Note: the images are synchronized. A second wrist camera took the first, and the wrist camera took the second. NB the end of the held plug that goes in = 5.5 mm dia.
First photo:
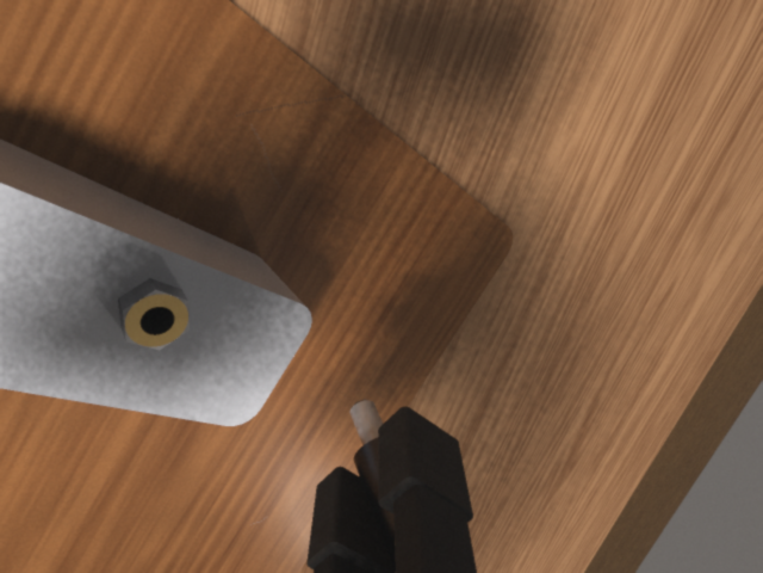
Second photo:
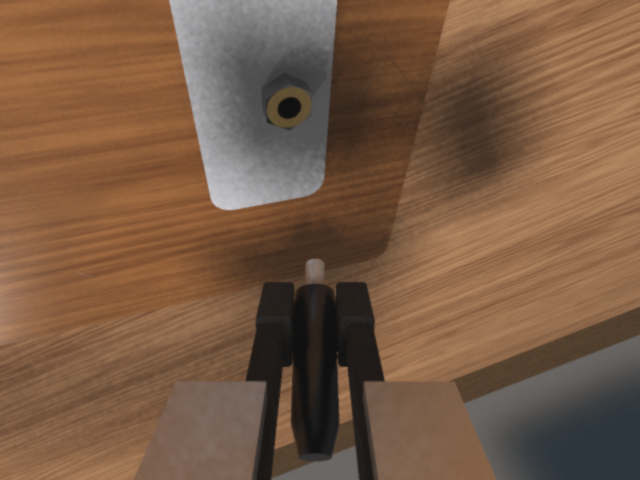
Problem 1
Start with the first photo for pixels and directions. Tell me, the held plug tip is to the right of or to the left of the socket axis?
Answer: right
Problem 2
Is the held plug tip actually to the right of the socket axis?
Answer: yes
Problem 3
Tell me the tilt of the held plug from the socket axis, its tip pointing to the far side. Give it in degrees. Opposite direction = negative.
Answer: -9
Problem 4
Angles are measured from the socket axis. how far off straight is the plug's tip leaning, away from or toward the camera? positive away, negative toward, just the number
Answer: -9°
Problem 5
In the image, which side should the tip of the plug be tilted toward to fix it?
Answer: Left
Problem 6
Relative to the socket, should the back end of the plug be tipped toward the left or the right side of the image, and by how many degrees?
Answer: Toward the right side, 14 degrees
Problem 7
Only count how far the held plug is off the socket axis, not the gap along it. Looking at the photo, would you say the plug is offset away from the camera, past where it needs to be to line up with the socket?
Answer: Yes
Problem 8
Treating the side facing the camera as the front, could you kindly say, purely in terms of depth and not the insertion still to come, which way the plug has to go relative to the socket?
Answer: Toward the front
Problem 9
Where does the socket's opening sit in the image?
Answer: (157, 320)
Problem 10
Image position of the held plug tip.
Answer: (360, 405)
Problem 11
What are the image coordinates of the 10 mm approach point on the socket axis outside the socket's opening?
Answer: (170, 349)
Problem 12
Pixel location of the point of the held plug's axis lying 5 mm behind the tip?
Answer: (369, 424)
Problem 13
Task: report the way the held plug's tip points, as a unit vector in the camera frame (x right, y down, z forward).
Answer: [-0.36, -0.67, 0.65]
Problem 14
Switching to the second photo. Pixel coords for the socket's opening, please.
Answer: (289, 108)
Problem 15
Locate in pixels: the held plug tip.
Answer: (315, 262)
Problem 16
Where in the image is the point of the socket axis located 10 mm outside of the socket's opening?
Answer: (300, 132)
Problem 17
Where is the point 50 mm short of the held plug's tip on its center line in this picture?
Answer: (315, 447)
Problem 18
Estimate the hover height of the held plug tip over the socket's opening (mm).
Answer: 18.2 mm
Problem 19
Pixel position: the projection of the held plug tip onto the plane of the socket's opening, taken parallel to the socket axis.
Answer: (298, 217)
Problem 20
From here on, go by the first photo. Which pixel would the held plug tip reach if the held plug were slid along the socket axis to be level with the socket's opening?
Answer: (321, 359)
